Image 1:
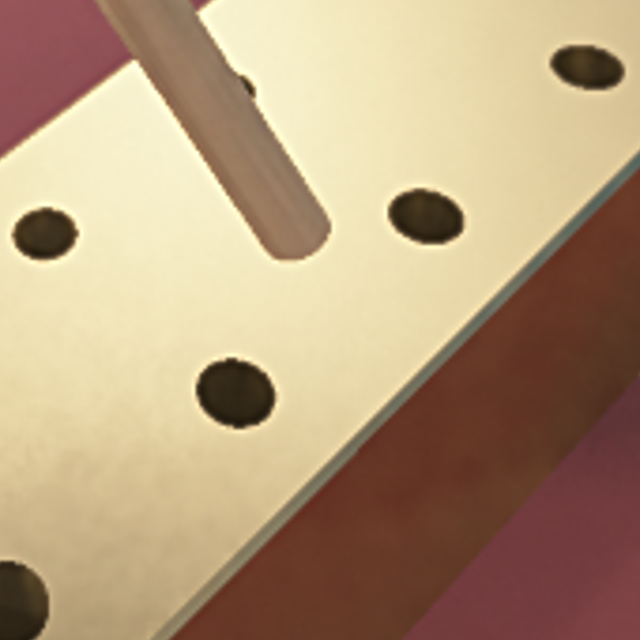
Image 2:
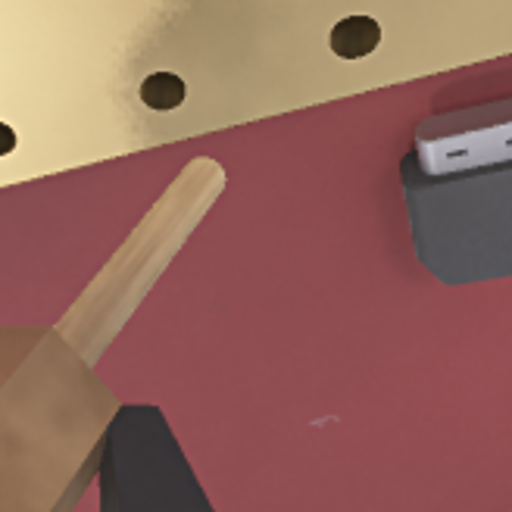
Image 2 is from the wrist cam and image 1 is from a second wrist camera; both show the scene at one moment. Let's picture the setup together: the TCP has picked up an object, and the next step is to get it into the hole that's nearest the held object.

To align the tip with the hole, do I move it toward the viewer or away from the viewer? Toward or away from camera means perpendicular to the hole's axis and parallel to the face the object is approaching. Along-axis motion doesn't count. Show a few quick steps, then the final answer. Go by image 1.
Image 1: tip at [299, 237], hole at [235, 392]
Image 2: tip at [205, 175], hole at [162, 91]
Let g be the gap along the axis, d the offset away from image 1's camera, and s the offset to the right in image 1
s ≈ 5.0 mm
In image 1 it looks 9.4 mm out along the axis: 0.55 g + 0.83 d - 0.03 s = 9.4
In image 2 it looks 8.8 mm out along the axis: 0.57 g - 0.74 d + 0.37 s = 8.8
Solving: g = 14.6 mm, d = 1.8 mm
So: toward

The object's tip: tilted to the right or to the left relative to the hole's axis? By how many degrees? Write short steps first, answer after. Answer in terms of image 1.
Tip at [299, 237]
20 mm back along its center line: [154, 19]
If it were straight, that would be at [286, 8]
The difference has a component of 132.4 px to the left
At about 17.55 px/mm, that's 132.4 / 17.55 = 7.5 mm
Its back end leans asin(7.5 / 20) = 22° that way, so its tip points to the right
So: right, 22 degrees

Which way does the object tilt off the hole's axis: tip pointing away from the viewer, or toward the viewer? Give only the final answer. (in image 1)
toward
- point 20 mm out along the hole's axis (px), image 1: [215, 202]
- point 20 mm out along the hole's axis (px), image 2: [155, 201]
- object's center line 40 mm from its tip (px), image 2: [53, 371]
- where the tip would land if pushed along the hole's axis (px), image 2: [207, 97]
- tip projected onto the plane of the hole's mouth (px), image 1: [307, 373]

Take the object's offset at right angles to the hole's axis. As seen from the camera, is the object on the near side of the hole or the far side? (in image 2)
far
